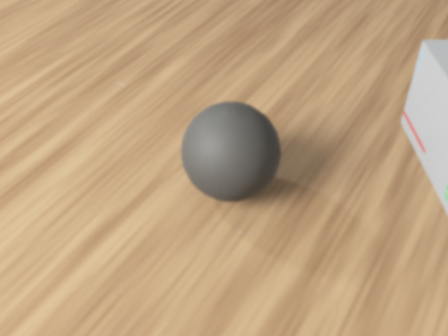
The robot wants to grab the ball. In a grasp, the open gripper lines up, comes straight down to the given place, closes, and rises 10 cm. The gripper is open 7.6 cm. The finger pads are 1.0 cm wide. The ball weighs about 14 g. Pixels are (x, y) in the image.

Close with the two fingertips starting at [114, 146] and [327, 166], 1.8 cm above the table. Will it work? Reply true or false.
true
